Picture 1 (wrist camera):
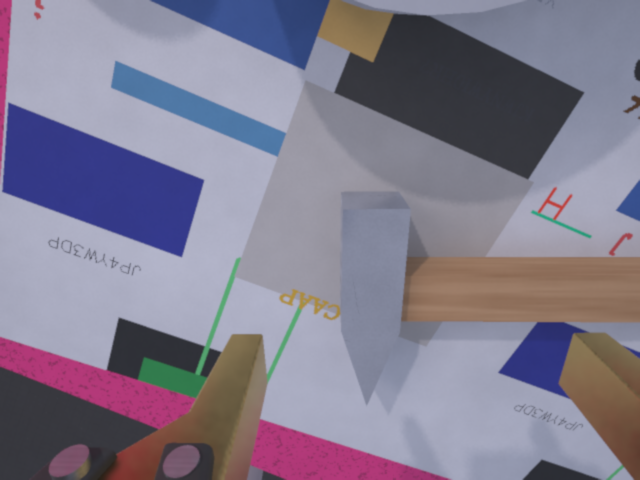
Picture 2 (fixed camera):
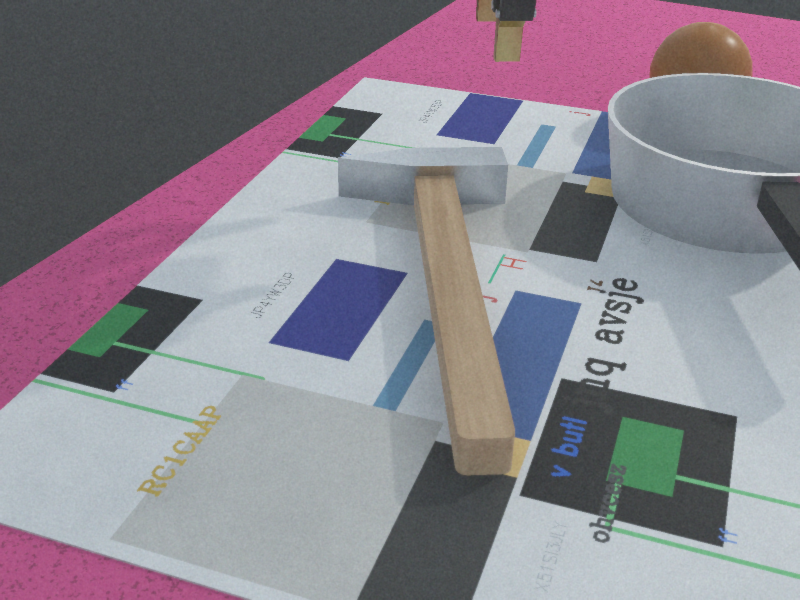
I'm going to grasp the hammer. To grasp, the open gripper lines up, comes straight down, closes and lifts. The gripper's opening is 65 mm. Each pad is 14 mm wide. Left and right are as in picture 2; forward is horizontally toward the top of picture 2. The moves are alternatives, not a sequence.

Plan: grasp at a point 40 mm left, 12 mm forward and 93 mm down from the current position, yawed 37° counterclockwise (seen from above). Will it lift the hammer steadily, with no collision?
No.

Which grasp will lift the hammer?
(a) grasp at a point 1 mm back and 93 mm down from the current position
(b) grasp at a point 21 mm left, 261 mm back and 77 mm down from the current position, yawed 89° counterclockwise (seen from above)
(a)

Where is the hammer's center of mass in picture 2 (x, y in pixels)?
(439, 189)
